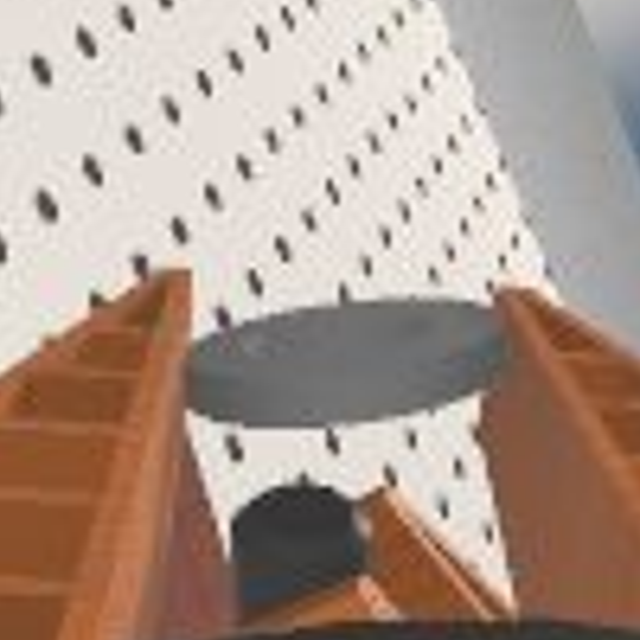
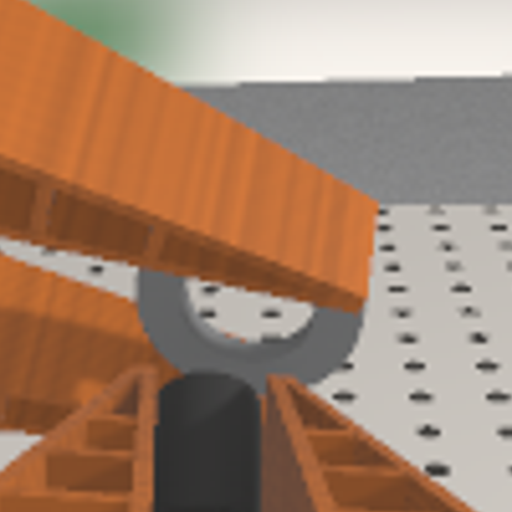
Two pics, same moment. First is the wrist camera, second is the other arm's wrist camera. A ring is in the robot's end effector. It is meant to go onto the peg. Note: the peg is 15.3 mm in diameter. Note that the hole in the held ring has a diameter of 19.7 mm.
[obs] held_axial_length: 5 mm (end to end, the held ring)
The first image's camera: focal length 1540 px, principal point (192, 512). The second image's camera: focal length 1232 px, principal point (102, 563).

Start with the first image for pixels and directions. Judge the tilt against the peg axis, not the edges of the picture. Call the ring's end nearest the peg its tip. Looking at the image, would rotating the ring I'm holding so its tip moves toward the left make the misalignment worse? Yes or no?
No
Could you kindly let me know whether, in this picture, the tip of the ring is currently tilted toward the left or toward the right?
The tip is tilted toward the right.
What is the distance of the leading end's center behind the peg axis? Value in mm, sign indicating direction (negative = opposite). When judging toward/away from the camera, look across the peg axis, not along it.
+4
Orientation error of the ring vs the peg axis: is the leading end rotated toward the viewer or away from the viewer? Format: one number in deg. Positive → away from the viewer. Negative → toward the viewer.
-12
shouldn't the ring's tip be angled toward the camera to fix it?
no
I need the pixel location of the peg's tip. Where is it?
(300, 509)
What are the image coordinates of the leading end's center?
(345, 381)
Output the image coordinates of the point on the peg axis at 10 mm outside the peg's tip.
(298, 427)
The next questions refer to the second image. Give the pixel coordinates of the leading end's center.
(246, 309)
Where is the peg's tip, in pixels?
(207, 395)
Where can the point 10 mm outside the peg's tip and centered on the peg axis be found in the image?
(209, 342)
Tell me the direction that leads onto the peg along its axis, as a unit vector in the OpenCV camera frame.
[-0.07, 0.85, -0.52]
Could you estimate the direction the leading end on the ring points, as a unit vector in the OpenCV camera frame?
[-0.25, 0.74, -0.62]
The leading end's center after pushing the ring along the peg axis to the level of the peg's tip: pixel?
(245, 379)
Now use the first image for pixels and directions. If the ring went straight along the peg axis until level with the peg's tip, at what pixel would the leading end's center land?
(345, 489)
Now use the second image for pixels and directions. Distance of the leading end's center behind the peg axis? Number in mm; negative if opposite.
-4
